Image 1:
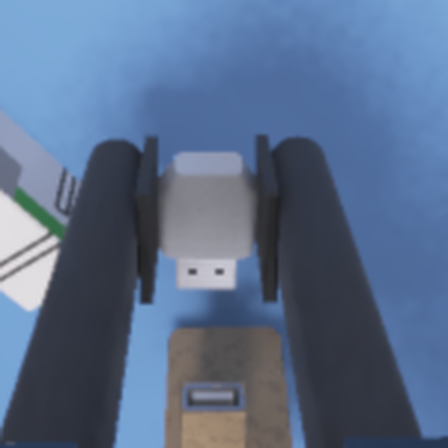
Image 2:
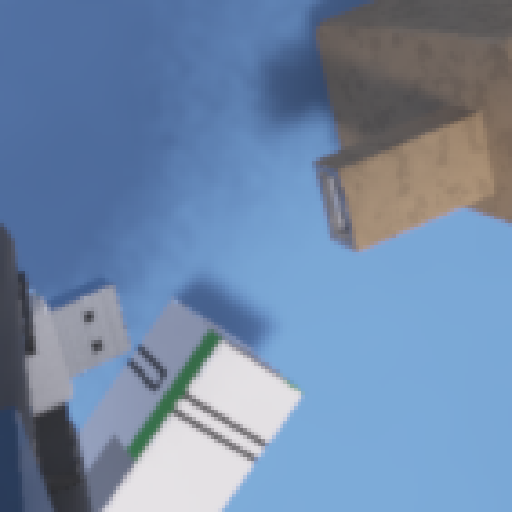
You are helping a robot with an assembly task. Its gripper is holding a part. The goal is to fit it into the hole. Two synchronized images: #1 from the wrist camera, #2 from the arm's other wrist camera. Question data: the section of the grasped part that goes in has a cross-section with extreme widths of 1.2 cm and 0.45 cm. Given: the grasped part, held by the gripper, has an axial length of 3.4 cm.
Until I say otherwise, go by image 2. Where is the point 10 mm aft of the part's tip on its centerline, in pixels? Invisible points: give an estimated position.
(63, 337)
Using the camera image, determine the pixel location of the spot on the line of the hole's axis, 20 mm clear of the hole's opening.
(230, 250)
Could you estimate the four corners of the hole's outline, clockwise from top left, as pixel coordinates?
(319, 169), (336, 176), (351, 243), (334, 235)
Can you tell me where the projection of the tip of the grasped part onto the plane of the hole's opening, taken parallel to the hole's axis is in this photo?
(343, 217)
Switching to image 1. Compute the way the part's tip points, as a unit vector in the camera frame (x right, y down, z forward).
[-0.02, 0.81, 0.59]
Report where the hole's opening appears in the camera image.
(213, 397)
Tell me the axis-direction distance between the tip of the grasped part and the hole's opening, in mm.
42 mm
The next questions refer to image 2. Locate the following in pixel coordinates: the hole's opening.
(335, 206)
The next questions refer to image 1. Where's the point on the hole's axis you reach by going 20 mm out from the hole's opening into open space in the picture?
(213, 341)
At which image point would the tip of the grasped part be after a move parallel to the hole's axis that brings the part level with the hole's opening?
(207, 404)
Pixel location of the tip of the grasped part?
(205, 279)
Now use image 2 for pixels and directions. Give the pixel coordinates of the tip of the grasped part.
(117, 312)
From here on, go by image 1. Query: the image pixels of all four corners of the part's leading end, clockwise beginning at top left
(176, 270), (234, 270), (234, 289), (176, 288)
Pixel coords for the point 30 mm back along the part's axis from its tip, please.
(208, 179)
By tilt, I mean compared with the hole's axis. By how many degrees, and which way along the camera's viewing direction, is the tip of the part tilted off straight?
6.2° away from the camera
